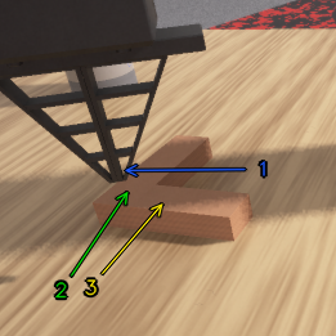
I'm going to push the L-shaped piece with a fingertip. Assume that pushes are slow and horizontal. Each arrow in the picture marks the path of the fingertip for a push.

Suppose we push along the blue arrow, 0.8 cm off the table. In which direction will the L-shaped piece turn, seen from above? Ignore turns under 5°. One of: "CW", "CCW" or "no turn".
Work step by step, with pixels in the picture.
The push goes from (244, 169) to (126, 170).
In the picture, it goes mostly left.
The center of mass is at (171, 190). Projected to the push's height, it's at (170, 186).
The push's line passes above the center of mass.
Pushing left, above the center of mass, turns it counterclockwise.
Answer: CCW
